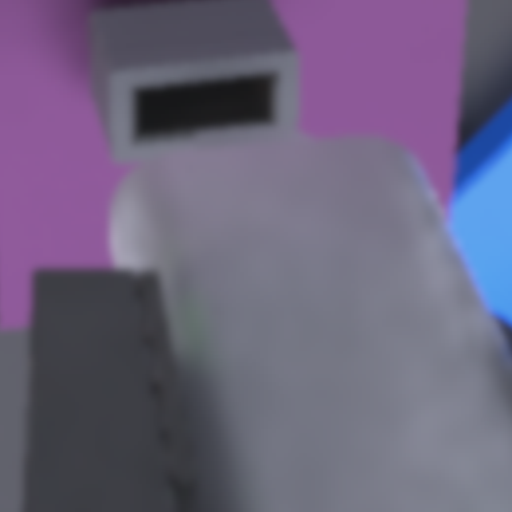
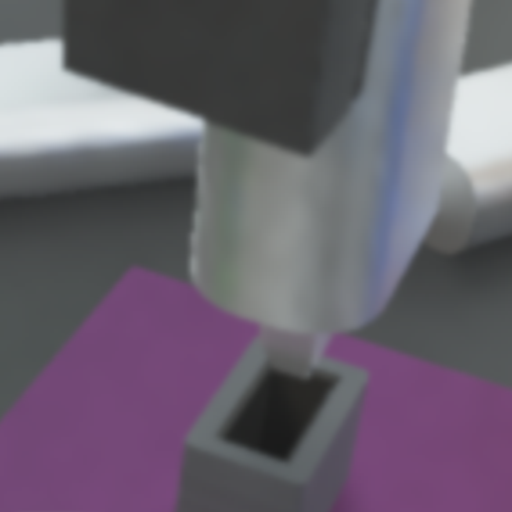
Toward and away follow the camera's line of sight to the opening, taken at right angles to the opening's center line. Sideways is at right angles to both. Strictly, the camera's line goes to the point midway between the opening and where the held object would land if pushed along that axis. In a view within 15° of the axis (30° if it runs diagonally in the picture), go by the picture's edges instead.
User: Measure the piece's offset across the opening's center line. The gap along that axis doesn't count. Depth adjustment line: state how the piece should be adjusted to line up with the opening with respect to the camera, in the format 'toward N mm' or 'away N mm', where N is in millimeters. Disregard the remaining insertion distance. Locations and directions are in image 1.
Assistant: toward 1 mm
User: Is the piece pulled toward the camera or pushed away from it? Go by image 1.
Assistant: pushed
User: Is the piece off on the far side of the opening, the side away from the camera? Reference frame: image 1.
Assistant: Yes
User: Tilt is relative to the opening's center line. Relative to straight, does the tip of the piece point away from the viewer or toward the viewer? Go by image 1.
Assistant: away
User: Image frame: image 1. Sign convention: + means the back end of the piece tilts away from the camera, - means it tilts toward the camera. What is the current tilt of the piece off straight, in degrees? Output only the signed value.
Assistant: -3
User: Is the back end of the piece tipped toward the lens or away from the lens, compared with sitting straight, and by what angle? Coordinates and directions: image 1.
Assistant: Toward the lens, 3°
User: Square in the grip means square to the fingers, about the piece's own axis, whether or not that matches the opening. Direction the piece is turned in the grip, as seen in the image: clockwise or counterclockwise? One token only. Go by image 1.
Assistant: counterclockwise
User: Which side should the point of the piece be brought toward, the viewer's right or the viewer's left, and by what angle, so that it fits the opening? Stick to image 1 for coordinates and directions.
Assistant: The viewer's left, 3°
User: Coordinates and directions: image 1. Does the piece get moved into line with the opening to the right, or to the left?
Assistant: left
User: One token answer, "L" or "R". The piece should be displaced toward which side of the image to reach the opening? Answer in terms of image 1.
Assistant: L
